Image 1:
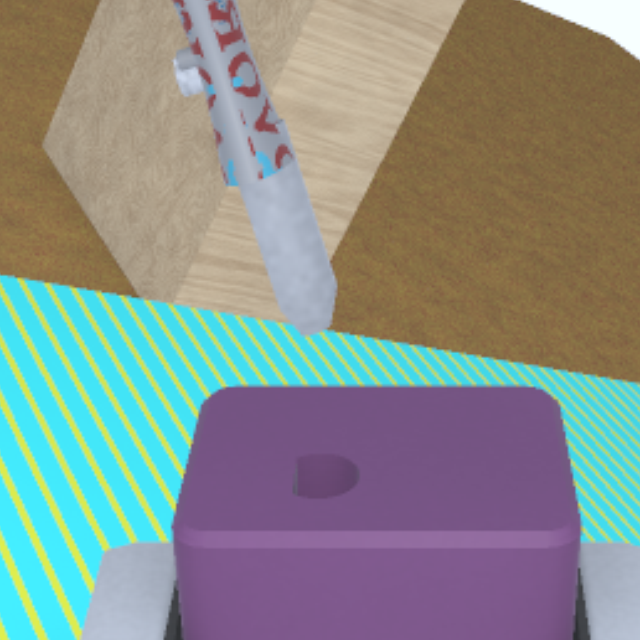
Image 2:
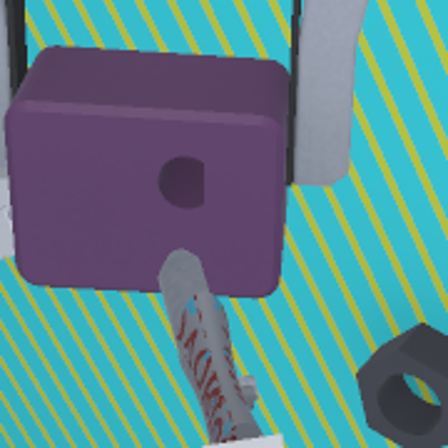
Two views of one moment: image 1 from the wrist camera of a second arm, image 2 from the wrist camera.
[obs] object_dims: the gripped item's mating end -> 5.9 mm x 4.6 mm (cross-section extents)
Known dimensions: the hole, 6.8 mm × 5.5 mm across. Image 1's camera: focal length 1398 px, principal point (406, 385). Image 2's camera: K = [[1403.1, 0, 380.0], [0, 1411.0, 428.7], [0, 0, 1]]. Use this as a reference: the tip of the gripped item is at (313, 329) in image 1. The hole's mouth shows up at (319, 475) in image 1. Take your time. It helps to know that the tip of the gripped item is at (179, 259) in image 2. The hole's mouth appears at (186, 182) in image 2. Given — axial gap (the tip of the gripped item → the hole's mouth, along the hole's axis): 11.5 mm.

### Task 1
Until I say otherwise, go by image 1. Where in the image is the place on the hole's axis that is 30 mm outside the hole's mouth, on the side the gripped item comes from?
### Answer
(306, 131)

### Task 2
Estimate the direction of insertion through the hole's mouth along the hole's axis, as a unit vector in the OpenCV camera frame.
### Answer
[0.00, 0.86, 0.50]

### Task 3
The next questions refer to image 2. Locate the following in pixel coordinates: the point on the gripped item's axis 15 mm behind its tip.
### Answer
(205, 347)

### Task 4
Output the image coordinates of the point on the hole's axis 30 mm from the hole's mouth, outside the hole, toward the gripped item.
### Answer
(156, 307)

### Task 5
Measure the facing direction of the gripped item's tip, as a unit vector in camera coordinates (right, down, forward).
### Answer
[-0.28, -0.70, 0.65]

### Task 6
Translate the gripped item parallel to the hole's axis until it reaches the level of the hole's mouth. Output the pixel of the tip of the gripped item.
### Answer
(189, 215)

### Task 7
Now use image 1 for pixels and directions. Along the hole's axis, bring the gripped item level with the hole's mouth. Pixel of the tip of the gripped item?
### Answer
(318, 448)

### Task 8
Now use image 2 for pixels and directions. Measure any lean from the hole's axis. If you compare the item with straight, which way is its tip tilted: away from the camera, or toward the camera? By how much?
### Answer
Toward the camera, 7.9 degrees

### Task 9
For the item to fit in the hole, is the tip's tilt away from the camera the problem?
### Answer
No

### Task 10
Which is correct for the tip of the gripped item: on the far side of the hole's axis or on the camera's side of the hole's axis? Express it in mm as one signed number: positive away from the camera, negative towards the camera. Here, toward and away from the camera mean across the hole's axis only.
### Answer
4.0

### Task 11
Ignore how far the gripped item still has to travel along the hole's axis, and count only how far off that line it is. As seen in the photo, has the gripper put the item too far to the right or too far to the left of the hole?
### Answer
It has put it too far to the right.

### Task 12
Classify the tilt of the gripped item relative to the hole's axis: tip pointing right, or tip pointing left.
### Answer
Left

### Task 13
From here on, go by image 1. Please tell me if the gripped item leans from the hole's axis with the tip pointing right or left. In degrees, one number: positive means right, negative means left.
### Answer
15.5

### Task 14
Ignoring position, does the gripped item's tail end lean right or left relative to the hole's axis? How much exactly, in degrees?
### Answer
Left, 15.5°
